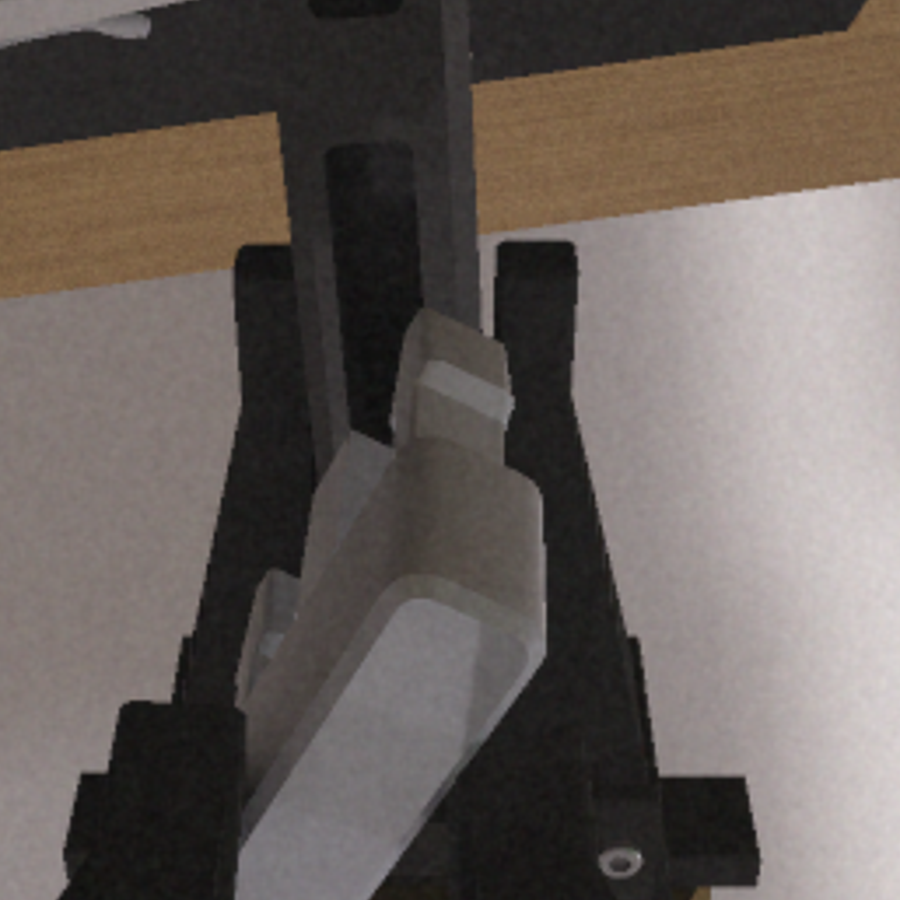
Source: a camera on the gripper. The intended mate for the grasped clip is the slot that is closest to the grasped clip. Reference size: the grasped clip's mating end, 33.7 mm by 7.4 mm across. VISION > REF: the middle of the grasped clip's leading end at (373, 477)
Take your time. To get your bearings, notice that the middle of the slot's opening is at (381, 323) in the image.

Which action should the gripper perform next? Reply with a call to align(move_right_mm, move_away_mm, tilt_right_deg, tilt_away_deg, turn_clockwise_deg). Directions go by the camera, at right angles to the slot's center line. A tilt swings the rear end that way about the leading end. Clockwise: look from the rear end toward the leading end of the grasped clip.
align(0.0, -0.1, 2, 0, -31)

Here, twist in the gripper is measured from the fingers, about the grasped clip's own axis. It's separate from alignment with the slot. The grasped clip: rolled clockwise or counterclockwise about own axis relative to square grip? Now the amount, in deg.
23.4 degrees clockwise

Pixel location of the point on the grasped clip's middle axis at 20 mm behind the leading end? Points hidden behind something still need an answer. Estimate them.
(357, 623)

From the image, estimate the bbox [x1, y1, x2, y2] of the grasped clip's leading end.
[253, 304, 508, 629]

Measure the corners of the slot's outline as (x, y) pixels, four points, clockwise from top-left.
(322, 146), (412, 139), (434, 479), (355, 484)

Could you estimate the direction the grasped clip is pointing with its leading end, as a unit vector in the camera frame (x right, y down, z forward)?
[0.09, -0.61, 0.79]

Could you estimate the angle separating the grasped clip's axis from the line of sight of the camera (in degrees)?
31.3

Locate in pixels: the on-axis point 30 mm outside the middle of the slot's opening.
(372, 495)

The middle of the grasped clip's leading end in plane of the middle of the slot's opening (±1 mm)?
No

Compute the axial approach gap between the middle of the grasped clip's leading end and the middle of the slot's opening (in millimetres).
27

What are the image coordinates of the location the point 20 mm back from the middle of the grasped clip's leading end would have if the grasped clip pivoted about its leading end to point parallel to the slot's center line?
(366, 623)

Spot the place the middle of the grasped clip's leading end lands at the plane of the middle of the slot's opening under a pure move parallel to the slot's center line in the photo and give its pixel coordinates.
(382, 323)
